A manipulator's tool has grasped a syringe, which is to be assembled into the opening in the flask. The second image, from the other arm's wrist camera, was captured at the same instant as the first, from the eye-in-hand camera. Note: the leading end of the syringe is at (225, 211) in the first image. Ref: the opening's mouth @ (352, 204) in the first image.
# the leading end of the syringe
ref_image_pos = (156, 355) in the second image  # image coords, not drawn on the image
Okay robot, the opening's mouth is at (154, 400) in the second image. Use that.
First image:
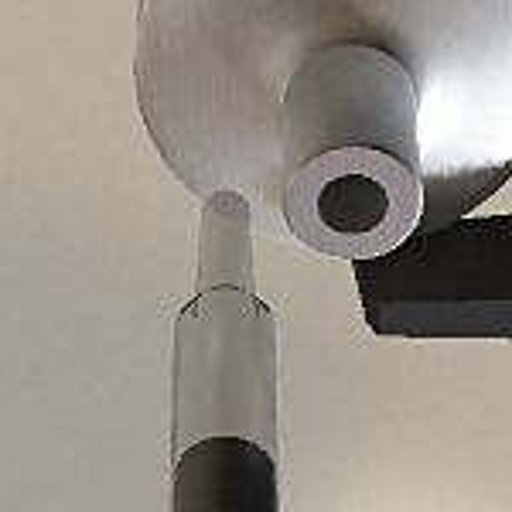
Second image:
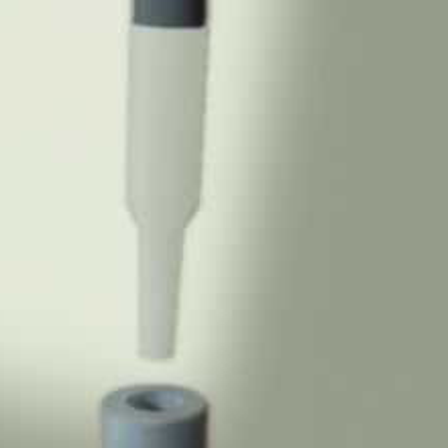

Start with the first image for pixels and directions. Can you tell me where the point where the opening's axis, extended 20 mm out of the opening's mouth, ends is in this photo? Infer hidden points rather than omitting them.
(357, 339)
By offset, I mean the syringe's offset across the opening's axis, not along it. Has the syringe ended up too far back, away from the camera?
No
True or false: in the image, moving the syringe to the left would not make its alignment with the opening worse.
False
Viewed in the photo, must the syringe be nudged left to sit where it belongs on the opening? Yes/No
No
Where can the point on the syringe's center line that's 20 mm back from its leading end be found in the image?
(225, 340)
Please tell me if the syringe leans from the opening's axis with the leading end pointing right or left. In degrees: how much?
1.1° left
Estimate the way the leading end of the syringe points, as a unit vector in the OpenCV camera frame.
[0.00, -0.72, 0.69]
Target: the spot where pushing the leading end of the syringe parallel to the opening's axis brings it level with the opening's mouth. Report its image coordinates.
(226, 200)
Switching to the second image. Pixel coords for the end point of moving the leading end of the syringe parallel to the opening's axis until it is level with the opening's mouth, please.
(156, 368)
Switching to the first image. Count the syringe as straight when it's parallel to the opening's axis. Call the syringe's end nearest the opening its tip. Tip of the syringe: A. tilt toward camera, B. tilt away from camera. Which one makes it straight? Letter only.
A
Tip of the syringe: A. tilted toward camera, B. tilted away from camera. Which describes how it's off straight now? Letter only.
B
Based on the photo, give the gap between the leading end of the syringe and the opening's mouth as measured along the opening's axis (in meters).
0.0017
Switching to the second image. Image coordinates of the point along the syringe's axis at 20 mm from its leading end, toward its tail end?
(162, 192)
